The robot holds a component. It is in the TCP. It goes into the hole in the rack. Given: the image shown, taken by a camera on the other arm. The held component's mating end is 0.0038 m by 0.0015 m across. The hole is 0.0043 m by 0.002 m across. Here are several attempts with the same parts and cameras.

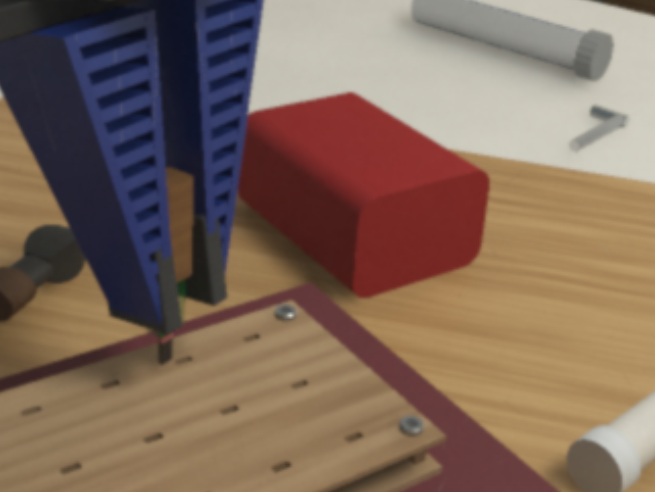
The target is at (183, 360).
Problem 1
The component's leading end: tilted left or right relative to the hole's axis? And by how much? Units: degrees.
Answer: Left, 0.8°

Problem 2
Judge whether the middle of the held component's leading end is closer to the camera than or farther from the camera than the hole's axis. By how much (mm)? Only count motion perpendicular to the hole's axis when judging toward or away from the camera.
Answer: Closer, 2 mm

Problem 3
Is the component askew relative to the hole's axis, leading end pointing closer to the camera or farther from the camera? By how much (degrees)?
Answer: Closer, 3.1°

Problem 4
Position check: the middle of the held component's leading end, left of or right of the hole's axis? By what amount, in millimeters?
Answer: Left, 4 mm
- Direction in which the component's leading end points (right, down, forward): [-0.08, 0.91, 0.40]

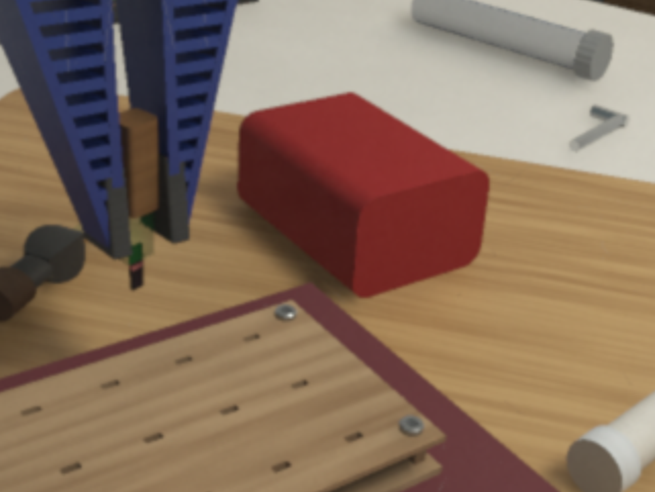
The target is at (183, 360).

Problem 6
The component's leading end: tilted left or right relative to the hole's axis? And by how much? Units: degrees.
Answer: 0.0°

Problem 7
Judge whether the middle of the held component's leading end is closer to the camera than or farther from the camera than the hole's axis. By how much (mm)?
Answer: Farther, 26 mm

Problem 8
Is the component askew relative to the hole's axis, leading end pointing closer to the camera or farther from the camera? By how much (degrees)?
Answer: 0.0°

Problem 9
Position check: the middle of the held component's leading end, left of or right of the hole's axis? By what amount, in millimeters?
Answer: Left, 11 mm
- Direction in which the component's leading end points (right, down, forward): [-0.07, 0.89, 0.45]

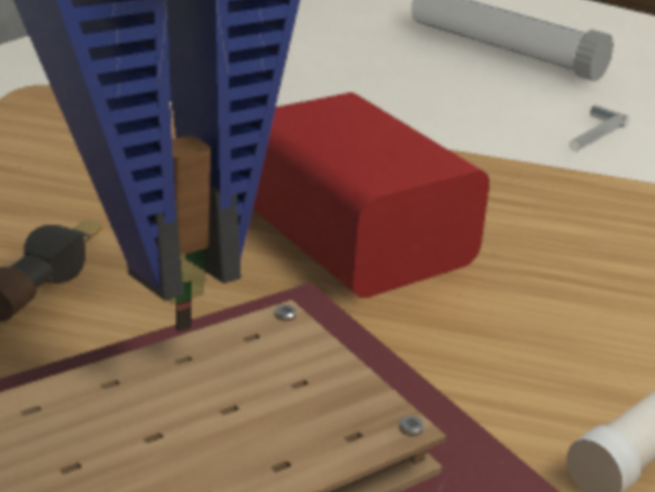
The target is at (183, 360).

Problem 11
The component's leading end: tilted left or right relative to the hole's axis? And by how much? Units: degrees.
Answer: 0.0°

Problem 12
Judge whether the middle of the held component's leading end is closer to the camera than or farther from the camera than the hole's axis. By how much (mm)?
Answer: 0 mm

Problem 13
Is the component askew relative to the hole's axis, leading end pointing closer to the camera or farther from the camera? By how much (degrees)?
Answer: 0.0°

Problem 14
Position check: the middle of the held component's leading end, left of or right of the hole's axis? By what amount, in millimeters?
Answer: 0 mm
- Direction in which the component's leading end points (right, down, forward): [-0.07, 0.89, 0.45]

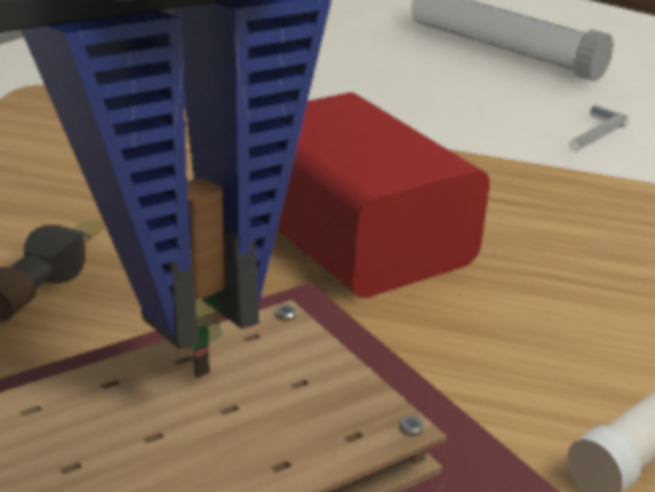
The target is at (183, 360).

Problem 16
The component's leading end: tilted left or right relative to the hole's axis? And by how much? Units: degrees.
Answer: Right, 2.1°

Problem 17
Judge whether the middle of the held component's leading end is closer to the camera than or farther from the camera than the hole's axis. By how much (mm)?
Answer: Closer, 8 mm

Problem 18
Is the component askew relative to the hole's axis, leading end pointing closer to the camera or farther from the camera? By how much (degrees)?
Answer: Closer, 3.0°

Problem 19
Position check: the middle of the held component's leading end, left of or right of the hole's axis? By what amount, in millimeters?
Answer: Right, 4 mm
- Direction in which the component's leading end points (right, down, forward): [-0.03, 0.91, 0.41]

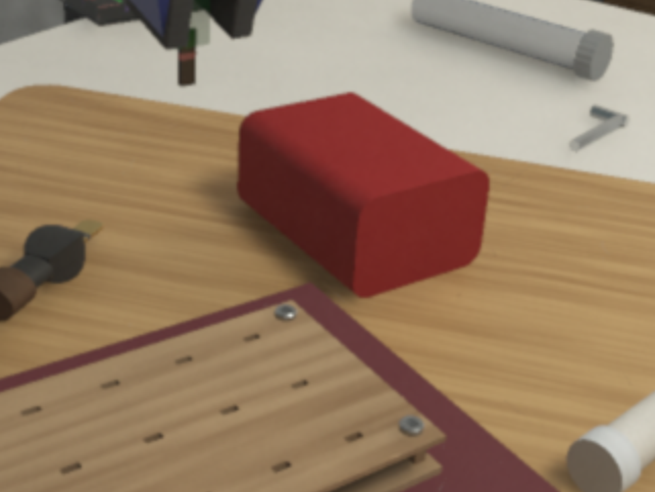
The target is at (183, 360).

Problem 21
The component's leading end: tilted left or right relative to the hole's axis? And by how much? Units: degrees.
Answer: 0.0°

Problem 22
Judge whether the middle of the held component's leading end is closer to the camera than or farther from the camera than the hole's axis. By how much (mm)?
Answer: Farther, 2 mm

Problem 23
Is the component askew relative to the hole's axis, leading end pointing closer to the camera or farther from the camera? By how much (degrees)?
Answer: 0.0°

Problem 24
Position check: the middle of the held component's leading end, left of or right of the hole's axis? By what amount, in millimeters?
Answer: Right, 1 mm
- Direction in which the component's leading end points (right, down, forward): [-0.07, 0.89, 0.45]

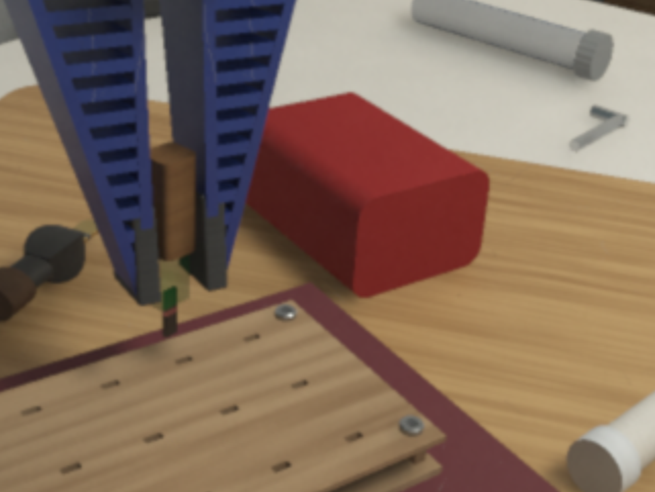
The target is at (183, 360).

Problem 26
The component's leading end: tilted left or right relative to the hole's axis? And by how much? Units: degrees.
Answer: 0.0°

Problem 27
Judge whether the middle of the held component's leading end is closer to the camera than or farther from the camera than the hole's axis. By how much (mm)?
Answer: Farther, 1 mm

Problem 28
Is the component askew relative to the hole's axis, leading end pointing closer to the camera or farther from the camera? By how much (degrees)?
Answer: 0.0°

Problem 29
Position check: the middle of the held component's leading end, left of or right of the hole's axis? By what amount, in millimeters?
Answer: Left, 3 mm
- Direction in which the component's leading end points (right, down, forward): [-0.07, 0.89, 0.45]

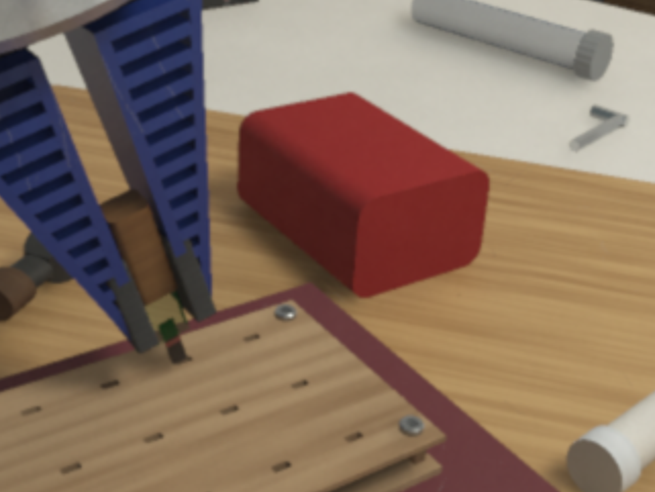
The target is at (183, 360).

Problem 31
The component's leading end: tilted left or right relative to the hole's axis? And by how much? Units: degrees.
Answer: Right, 14.6°

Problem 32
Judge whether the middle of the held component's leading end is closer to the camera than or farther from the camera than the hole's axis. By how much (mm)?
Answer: Closer, 1 mm

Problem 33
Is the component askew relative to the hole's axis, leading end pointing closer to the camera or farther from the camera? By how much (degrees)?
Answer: Farther, 8.7°

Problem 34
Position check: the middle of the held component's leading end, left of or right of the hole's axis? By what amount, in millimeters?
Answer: Left, 1 mm
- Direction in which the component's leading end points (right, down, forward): [0.16, 0.78, 0.60]

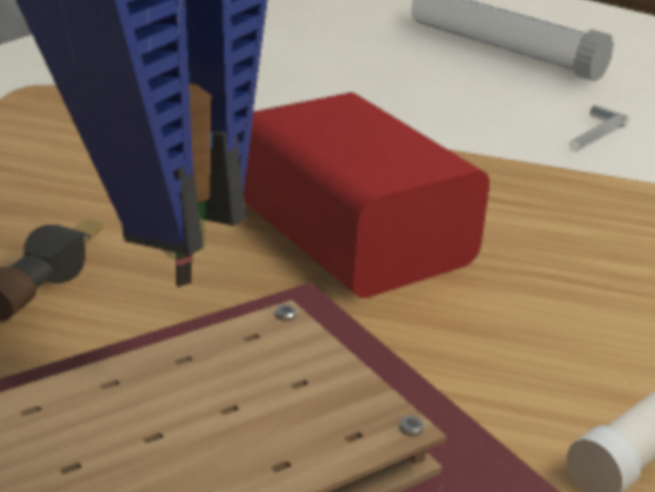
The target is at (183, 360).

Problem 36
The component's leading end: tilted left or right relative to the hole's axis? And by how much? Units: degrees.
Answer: 0.0°

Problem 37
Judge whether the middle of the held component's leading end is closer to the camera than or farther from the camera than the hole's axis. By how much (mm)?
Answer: 0 mm

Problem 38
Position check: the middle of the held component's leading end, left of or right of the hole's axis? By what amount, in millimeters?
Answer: 0 mm
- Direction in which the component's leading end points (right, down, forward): [-0.07, 0.89, 0.45]
